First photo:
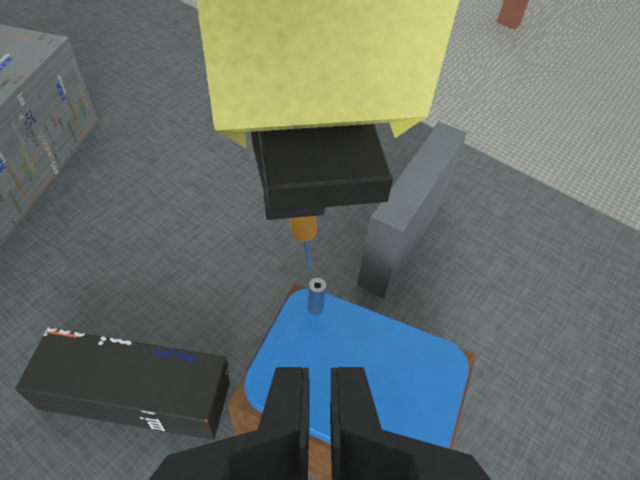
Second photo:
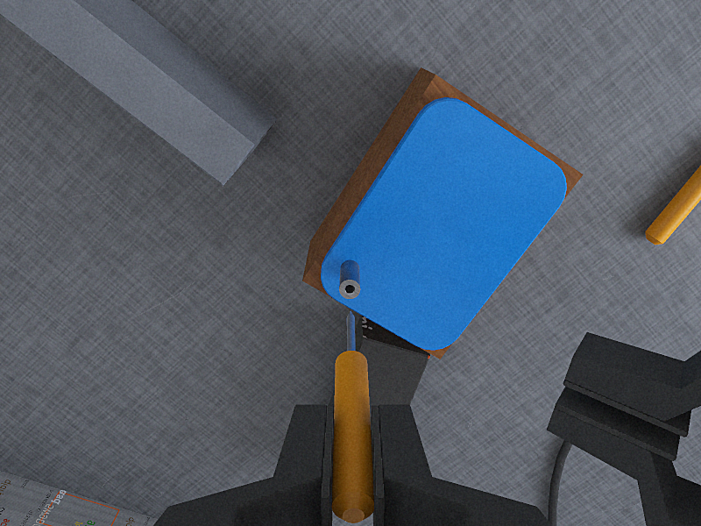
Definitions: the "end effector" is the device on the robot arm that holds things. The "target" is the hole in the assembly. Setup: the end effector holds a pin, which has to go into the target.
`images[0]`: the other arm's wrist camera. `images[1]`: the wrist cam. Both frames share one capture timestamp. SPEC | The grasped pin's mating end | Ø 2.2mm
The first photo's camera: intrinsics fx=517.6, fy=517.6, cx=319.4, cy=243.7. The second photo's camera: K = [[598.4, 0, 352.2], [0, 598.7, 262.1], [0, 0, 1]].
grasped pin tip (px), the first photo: (310, 272)
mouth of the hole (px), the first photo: (317, 284)
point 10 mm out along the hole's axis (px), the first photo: (318, 269)
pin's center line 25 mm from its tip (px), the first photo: (304, 230)
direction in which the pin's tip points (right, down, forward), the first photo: [0.07, 0.58, 0.81]
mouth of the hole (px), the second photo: (349, 289)
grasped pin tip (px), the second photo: (350, 311)
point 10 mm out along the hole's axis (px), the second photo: (349, 303)
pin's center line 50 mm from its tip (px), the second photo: (352, 438)
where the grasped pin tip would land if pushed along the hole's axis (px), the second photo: (350, 298)
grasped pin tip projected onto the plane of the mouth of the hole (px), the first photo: (309, 286)
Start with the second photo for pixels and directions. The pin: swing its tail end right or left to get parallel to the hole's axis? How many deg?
left, 1°
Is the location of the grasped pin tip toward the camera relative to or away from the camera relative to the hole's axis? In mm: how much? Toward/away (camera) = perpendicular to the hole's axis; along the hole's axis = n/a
away, 2.9 mm
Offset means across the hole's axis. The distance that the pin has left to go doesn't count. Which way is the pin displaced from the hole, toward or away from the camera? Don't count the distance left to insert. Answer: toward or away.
away
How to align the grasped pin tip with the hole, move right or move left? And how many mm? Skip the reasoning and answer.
left, 0.3 mm
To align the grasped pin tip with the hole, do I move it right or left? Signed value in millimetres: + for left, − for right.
0.3
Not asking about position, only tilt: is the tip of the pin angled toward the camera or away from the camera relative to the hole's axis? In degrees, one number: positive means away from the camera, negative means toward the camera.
-7
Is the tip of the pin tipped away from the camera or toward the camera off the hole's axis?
toward
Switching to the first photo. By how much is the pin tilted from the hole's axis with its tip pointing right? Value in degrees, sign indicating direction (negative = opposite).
7
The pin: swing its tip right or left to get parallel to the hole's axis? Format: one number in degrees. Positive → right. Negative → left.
-7
